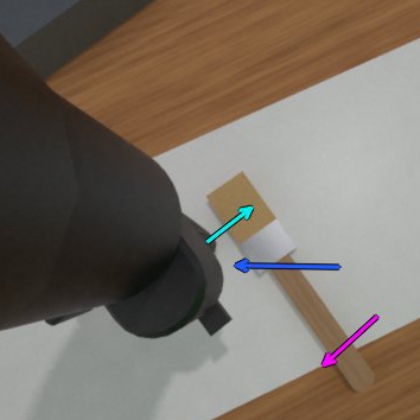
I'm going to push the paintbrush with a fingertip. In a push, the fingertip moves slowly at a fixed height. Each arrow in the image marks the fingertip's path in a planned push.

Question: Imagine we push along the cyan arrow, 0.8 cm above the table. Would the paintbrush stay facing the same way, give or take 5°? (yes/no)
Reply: no
